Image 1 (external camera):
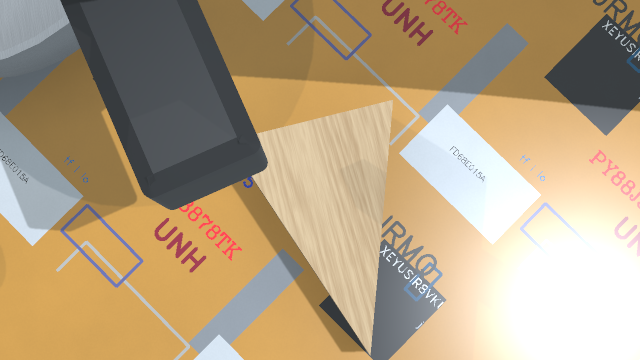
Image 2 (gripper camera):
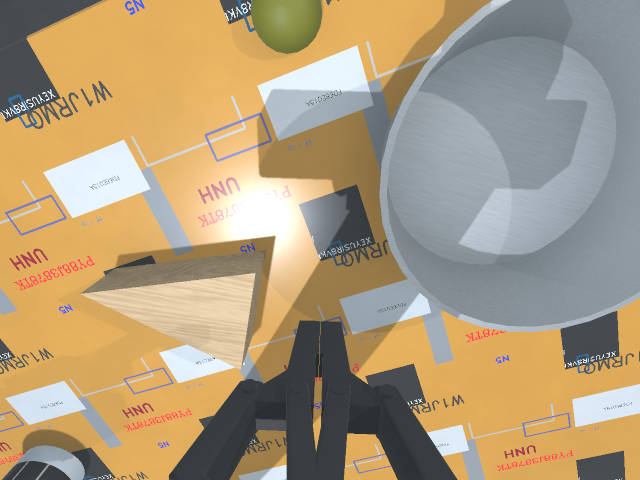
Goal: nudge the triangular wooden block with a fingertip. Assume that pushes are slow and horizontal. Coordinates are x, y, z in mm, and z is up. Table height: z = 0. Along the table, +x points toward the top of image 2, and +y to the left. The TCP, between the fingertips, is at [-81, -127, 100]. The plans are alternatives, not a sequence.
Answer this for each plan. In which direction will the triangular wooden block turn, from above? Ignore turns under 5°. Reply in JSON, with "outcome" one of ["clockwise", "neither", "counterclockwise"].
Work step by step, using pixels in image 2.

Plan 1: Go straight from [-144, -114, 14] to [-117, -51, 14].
Center of mass: [202, 299]
Path: [304, 331] to [215, 299]
The line of the push goes through the center of mass.
That leaves almost no lever to turn it.
Answer: {"outcome": "neither"}

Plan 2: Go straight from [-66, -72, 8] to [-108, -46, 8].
Center of mass: [202, 299]
Path: [240, 228] to [210, 284]
Looking along the push, its line passes 1 mm right of the center of mass.
The fingertip meets that side 39° from head-on, so it slides along it, and the force ends up left of the center of mass.
That turns it clockwise.
Answer: {"outcome": "clockwise"}

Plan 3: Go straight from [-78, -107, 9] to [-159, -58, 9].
Center of mass: [202, 299]
Path: [293, 246] to [233, 342]
Looking along the push, its line passes 35 mm left of the center of mass.
Pushing on the left turns it clockwise.
Answer: {"outcome": "clockwise"}

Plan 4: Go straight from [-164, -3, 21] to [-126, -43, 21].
Center of mass: [202, 299]
Path: [156, 357] to [202, 315]
Looking along the push, its line passes 8 mm right of the center of mass.
Pushing on the right turns it counterclockwise.
Answer: {"outcome": "counterclockwise"}

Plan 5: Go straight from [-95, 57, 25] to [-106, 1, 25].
Center of mass: [202, 299]
Path: [46, 276] to [133, 292]
Looking along the push, its line passes 1 mm right of the center of mass.
That leaves almost no lever to turn it.
Answer: {"outcome": "neither"}

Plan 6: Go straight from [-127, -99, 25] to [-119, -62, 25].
Center of mass: [202, 299]
Path: [281, 320] to [227, 310]
Looking along the push, its line passes 1 mm left of the center of mass.
That leaves almost no lever to turn it.
Answer: {"outcome": "neither"}
